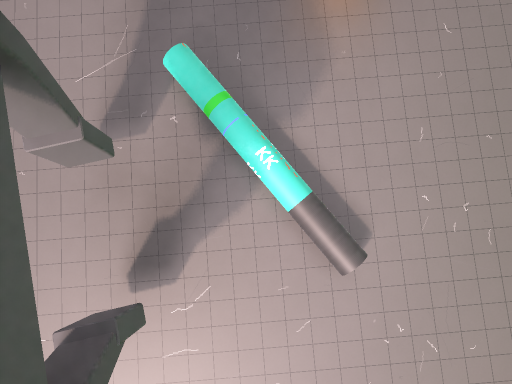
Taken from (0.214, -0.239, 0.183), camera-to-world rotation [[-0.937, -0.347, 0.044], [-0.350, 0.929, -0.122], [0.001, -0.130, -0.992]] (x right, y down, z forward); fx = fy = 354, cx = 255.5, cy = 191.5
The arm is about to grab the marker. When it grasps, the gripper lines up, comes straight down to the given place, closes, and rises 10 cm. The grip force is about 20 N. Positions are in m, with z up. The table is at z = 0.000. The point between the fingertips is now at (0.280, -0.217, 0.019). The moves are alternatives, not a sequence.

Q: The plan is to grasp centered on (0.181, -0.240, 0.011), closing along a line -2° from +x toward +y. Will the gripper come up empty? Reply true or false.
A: true

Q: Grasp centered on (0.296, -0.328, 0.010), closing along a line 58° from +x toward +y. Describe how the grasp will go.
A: The fingers miss it, and close on air.

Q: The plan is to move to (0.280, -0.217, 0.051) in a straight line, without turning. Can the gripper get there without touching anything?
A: Yes

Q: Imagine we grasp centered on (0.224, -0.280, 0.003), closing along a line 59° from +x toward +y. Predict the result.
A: It's held firmly, and lifts cleanly.

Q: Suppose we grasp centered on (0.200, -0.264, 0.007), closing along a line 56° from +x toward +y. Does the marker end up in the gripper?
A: Yes

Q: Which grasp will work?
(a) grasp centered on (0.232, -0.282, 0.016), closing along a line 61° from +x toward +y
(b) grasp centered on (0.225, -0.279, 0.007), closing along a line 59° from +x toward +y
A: (b)
